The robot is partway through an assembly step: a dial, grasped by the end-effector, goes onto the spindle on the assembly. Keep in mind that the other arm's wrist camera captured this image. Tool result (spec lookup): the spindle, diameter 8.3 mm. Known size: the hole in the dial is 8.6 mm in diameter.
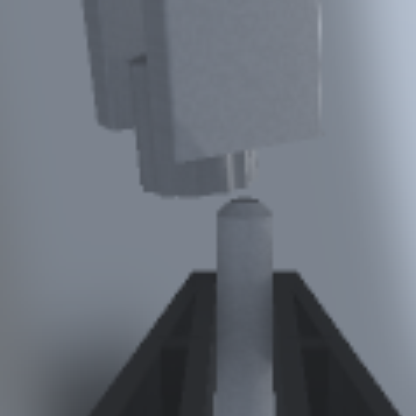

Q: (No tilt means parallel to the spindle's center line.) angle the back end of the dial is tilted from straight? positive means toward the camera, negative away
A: +6°

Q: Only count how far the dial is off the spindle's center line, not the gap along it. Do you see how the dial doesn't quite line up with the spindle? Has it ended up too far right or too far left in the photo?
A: It's ended up too far left.

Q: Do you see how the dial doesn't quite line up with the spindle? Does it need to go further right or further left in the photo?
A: It needs to go further right.

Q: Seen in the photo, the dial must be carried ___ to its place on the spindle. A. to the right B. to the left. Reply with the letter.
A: A

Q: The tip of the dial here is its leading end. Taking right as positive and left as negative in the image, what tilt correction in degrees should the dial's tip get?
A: -4°

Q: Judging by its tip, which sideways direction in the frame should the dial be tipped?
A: Left

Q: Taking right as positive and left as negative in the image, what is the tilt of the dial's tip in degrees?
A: 4°
